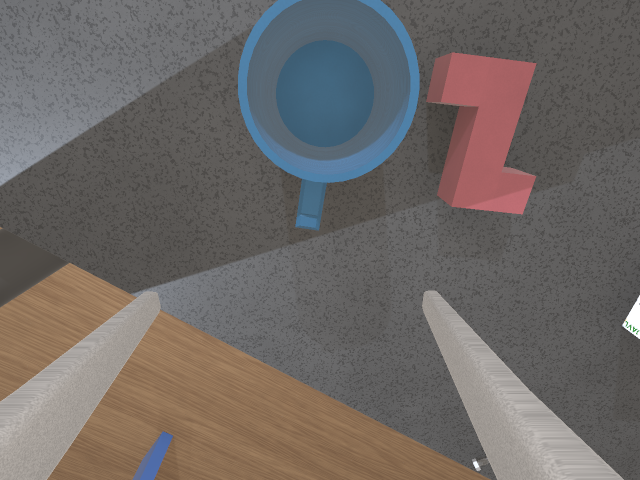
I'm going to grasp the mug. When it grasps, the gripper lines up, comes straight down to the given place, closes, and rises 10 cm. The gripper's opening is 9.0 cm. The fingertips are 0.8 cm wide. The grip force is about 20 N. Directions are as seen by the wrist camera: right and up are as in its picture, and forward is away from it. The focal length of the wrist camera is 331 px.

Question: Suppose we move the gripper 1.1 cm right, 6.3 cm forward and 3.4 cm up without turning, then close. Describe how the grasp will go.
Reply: It's held firmly, and lifts cleanly.

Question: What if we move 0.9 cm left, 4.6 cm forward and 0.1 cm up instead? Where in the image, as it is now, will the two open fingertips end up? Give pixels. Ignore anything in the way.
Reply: [187, 280] and [374, 279]

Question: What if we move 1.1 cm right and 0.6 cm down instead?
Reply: [192, 317] and [456, 317]

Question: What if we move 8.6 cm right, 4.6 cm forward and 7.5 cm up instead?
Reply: [385, 127] and [572, 126]

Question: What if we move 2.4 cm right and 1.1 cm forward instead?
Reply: [239, 294] and [478, 294]

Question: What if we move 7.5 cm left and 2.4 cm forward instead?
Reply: [5, 289] and [223, 289]

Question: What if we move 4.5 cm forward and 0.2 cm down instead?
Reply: [205, 287] and [393, 286]
